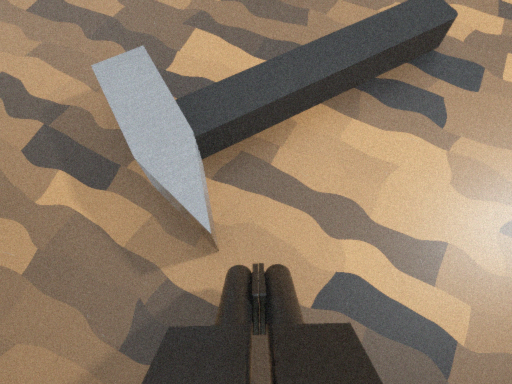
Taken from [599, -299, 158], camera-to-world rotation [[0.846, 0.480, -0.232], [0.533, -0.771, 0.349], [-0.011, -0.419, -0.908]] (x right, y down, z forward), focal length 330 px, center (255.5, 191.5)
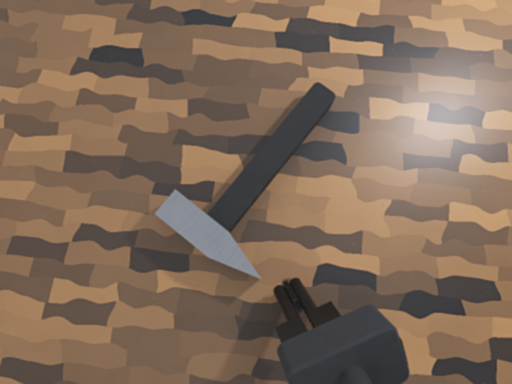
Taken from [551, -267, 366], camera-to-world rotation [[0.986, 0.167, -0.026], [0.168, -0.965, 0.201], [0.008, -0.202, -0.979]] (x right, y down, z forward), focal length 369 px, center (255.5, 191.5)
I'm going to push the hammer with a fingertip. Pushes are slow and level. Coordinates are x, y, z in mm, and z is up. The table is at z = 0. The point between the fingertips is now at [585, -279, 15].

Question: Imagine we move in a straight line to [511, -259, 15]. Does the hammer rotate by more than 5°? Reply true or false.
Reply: true
